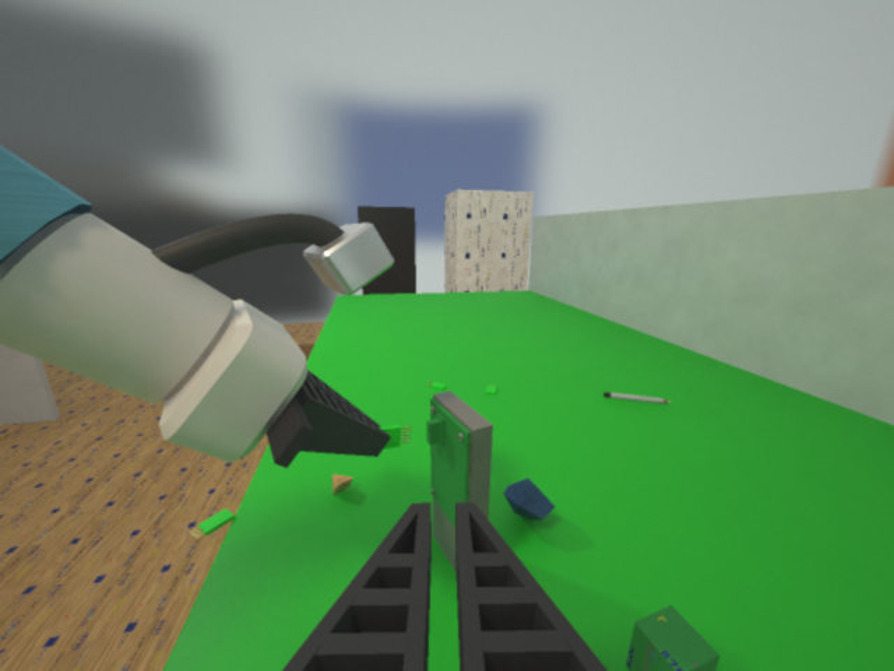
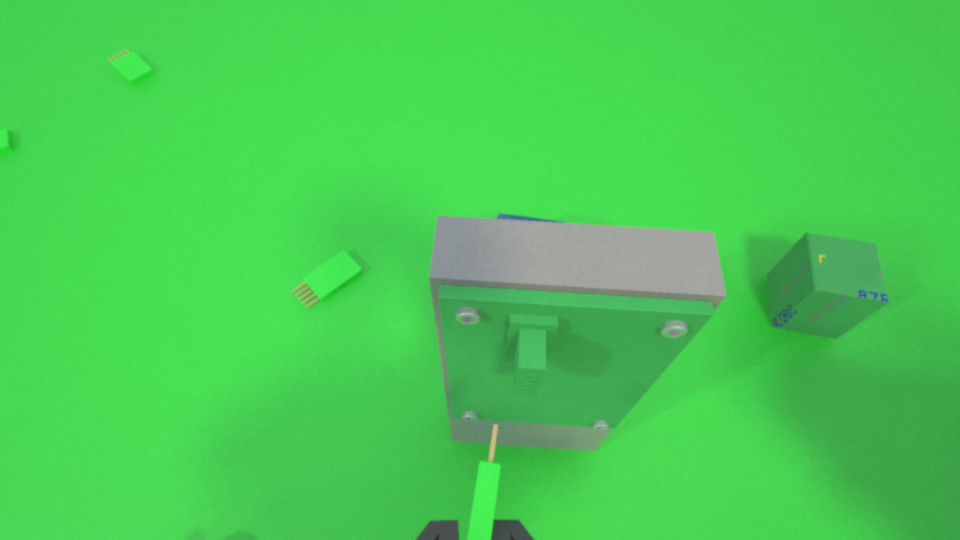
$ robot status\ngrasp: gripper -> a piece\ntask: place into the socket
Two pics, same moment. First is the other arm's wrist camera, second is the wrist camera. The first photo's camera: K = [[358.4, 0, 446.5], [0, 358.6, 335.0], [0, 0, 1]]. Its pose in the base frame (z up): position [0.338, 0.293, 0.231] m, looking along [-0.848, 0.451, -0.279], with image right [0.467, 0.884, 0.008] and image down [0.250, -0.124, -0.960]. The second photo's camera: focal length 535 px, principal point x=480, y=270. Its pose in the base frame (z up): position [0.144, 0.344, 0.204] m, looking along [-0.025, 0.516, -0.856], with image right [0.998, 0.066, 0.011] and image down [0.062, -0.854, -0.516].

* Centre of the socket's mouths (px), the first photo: x=428, y=433
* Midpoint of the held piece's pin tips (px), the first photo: x=410, y=434
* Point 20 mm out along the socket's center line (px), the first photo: x=399, y=441
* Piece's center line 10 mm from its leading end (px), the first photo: x=395, y=436
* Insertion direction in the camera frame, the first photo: [0.88, -0.12, 0.45]
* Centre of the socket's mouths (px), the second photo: x=528, y=383
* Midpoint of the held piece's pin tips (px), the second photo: x=494, y=435
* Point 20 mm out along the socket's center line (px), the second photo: x=526, y=494
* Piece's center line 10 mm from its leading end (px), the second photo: x=486, y=491
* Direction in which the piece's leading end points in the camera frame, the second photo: [0.16, -0.79, 0.59]
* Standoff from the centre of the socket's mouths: 9.9 mm
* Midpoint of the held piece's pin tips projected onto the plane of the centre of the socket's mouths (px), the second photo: x=497, y=383
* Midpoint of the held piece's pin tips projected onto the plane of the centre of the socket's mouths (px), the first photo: x=424, y=430

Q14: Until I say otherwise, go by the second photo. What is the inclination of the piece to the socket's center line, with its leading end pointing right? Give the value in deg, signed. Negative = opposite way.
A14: 5

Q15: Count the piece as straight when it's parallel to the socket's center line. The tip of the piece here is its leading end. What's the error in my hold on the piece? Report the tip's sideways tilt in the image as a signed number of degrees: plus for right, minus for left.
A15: 5°

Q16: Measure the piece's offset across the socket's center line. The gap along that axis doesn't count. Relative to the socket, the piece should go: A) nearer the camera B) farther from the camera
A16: A

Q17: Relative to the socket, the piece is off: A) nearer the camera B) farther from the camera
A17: B

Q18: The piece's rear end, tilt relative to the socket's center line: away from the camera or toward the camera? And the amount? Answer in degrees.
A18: Toward, 5°

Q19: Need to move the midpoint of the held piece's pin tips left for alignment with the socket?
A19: No

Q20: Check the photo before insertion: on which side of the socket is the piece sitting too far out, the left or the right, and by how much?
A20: The left, 6.0 mm

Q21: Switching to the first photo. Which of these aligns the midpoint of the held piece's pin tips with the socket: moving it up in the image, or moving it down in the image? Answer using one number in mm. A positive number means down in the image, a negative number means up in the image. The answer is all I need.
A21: 2.1

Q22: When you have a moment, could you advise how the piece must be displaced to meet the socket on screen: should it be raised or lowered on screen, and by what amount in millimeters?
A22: Lowered, 2.1 mm
